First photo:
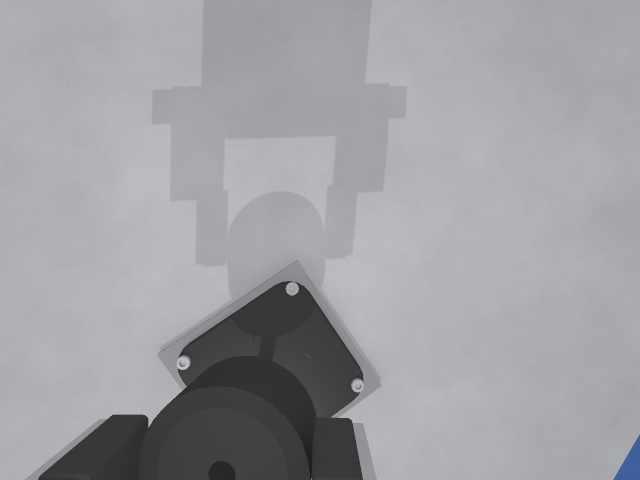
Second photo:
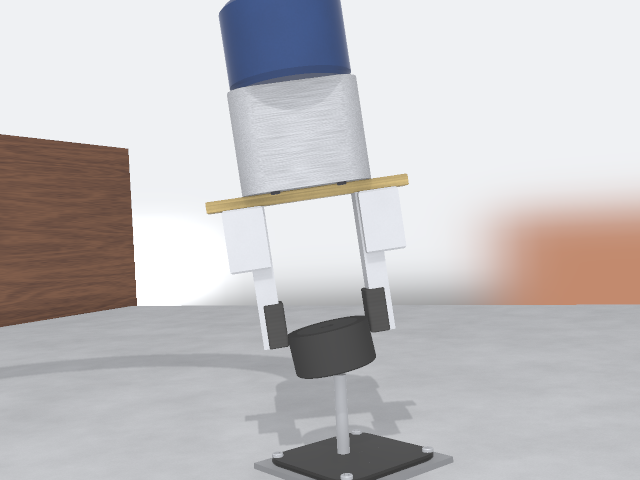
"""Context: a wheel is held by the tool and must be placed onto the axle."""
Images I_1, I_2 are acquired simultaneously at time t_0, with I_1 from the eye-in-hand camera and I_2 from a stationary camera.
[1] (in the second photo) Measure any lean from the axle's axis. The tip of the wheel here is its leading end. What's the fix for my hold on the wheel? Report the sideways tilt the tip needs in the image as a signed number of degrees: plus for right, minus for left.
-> -10°
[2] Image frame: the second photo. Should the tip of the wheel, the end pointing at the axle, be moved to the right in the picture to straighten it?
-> No
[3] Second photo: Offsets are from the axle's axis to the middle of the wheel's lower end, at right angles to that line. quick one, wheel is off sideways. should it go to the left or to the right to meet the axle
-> to the right
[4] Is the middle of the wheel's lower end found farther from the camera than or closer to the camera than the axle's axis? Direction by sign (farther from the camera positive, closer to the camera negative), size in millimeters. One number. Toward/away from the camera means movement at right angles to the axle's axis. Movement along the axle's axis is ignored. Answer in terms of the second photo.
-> -0.5
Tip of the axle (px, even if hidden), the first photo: (254, 415)
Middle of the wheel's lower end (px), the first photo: (248, 424)
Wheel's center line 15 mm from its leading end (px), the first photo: (231, 456)
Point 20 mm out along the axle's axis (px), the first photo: (247, 457)
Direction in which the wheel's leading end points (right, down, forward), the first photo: [0.08, 0.00, 1.00]
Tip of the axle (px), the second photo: (339, 374)
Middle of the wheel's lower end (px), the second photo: (336, 366)
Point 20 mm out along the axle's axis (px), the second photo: (337, 336)
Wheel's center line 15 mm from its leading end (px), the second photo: (330, 338)
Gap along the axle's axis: 4.3 mm
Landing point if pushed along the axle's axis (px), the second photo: (337, 374)
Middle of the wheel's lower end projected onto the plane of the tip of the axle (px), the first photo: (250, 416)
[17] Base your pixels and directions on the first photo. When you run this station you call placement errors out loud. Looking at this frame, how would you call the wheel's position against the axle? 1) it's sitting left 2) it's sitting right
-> 1
